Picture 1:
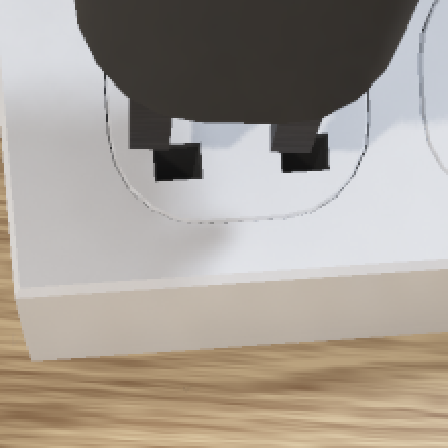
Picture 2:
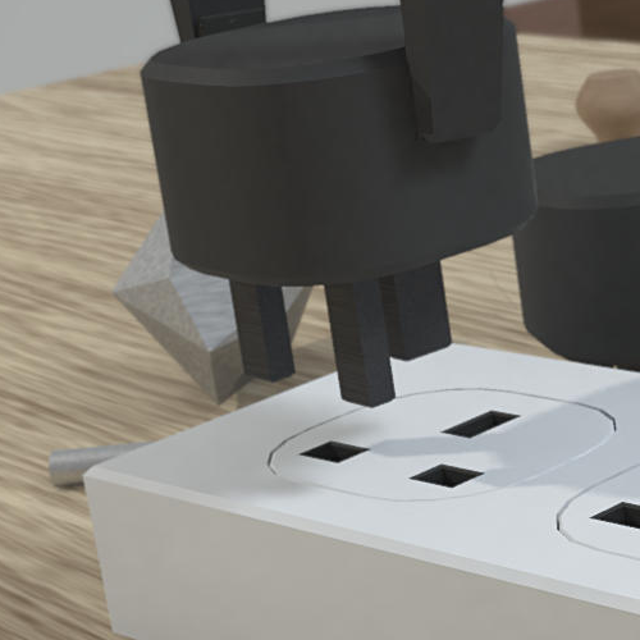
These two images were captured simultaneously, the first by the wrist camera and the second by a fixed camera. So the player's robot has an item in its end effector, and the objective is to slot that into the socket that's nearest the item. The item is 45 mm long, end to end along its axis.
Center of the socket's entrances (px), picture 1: (237, 99)
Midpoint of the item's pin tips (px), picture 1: (220, 75)
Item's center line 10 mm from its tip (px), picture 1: (231, 13)
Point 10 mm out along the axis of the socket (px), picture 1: (248, 45)
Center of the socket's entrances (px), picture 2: (441, 441)
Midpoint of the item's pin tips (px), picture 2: (376, 368)
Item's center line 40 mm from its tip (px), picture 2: (331, 71)
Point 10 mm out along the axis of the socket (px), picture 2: (431, 370)
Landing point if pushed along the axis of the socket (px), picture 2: (388, 447)
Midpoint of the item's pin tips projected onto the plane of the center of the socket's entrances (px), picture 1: (210, 132)
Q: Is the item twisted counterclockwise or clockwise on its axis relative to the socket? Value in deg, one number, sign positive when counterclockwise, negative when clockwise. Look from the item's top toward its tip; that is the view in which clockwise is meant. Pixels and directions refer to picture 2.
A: -4.9
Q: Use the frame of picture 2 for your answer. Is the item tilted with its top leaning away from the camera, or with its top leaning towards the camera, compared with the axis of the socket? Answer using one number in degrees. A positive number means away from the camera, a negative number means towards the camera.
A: 0.0
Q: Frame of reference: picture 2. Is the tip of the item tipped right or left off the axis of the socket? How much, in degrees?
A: 0.0 degrees
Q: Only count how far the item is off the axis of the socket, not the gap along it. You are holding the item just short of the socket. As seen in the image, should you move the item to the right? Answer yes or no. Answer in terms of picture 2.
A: Yes
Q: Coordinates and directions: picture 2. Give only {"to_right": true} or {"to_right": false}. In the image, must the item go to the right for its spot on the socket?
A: {"to_right": true}
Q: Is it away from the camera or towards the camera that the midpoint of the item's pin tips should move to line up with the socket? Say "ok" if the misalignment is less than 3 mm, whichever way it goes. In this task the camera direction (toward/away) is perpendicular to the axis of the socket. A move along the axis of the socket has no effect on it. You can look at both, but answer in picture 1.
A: Away
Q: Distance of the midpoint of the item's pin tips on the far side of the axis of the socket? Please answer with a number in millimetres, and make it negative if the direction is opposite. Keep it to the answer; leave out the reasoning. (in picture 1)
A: -6
